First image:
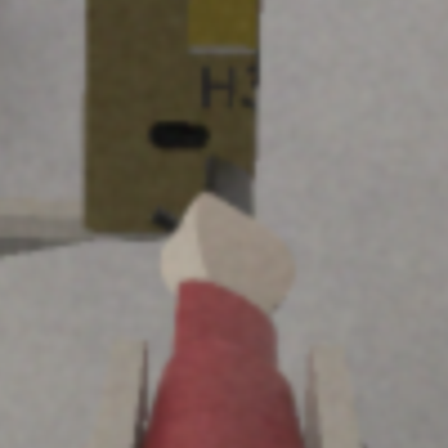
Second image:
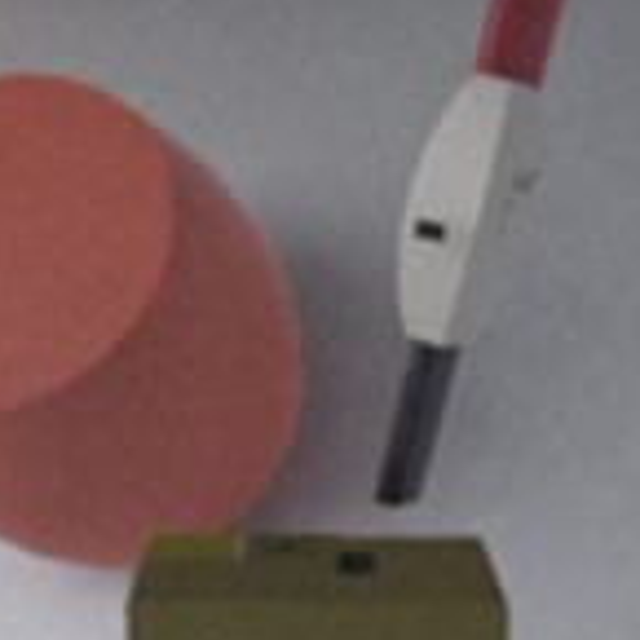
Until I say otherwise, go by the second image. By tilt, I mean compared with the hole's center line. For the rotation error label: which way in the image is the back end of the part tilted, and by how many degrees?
Right, 13°

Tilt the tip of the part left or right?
Right

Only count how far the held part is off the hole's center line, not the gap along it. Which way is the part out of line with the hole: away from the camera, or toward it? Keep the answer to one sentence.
It is out of line away from the camera.

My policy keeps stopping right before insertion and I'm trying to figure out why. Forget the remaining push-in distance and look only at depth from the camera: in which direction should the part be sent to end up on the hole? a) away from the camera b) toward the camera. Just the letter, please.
b

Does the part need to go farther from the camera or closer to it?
Closer to the camera, by 5 mm.

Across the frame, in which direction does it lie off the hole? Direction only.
right
